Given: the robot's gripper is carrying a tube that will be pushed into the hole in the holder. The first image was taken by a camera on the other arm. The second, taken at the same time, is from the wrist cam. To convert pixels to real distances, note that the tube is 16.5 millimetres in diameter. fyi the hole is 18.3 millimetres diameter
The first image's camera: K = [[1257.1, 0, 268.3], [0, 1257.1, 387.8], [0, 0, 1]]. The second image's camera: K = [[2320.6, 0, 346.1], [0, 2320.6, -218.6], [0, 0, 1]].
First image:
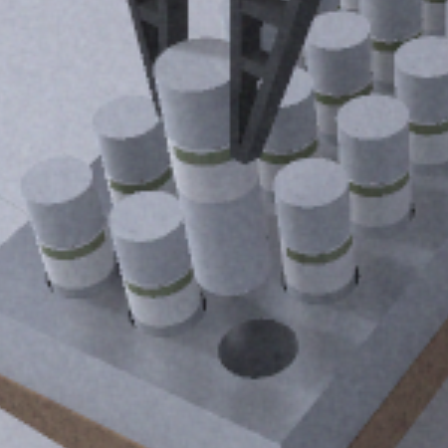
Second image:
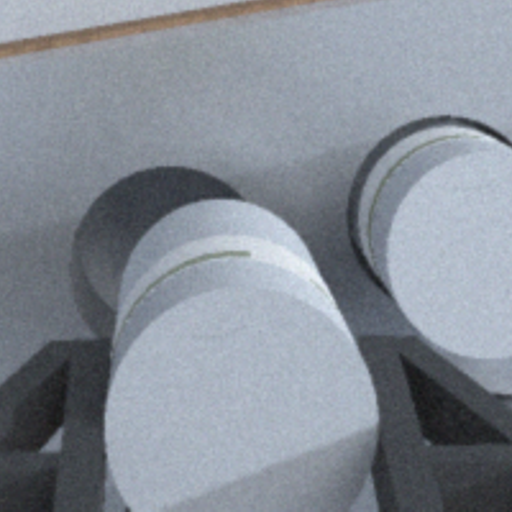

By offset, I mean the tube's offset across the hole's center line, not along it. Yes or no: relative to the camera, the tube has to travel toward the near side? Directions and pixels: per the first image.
Yes

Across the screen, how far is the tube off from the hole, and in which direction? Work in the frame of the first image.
3 mm to the left

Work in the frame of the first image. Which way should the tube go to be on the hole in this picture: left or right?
right
